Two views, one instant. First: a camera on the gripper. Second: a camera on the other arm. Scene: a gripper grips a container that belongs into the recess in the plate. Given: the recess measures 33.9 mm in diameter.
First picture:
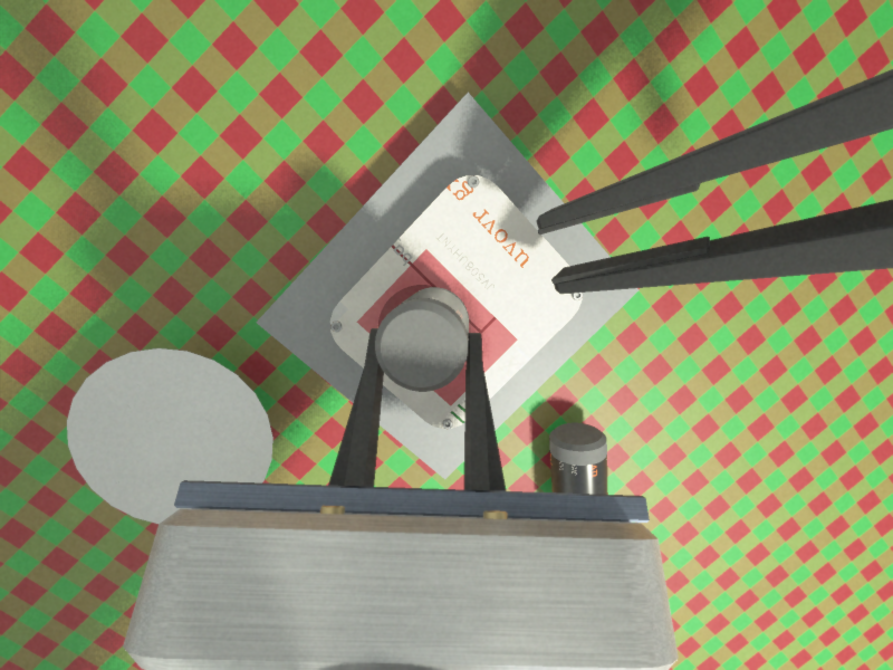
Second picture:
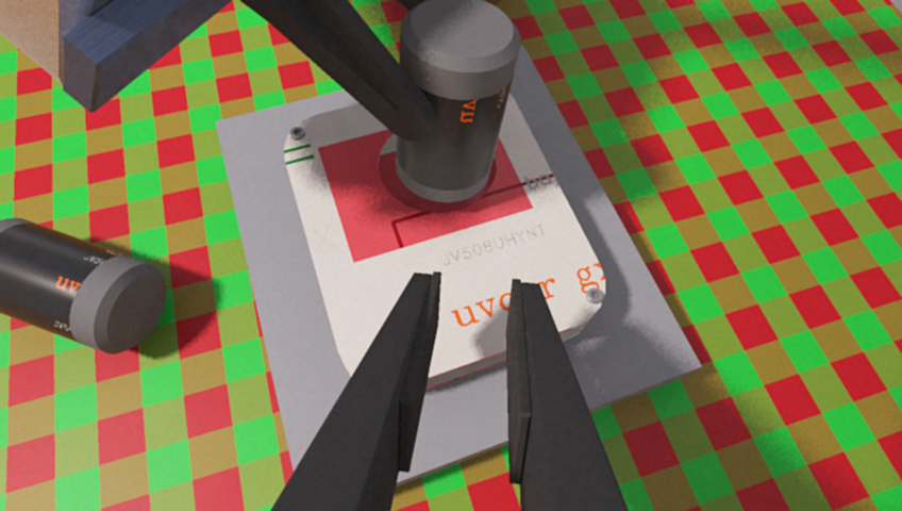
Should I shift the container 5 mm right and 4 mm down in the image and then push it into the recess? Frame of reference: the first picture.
No. That move goes the wrong way. Tilt the container's back end 9° right, pivoting on its leading end. Shift the container 5 mm left and 4 mm down in the image. Then push it straight in.
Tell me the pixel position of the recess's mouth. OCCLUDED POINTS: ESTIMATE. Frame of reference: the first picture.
[422, 328]
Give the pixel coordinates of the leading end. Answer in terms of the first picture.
[435, 320]
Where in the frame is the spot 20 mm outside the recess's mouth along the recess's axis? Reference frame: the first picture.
[424, 340]
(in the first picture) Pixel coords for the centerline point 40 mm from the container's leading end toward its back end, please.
[422, 345]
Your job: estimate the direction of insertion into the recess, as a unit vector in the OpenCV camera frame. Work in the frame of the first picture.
[-0.10, -0.21, 0.97]
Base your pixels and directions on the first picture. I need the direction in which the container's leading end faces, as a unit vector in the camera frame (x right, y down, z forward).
[0.06, -0.21, 0.98]
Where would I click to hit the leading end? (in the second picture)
[442, 170]
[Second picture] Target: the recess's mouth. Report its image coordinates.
[437, 161]
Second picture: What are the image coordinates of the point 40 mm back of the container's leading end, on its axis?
[460, 42]
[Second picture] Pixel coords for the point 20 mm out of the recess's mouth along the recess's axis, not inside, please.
[438, 114]
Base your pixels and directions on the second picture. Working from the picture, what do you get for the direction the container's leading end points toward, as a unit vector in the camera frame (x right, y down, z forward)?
[-0.11, 0.56, 0.82]
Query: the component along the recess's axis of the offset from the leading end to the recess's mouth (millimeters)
4 mm
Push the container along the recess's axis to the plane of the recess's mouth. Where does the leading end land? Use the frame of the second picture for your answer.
[442, 179]
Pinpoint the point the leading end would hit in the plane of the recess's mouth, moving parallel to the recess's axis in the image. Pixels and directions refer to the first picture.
[434, 318]
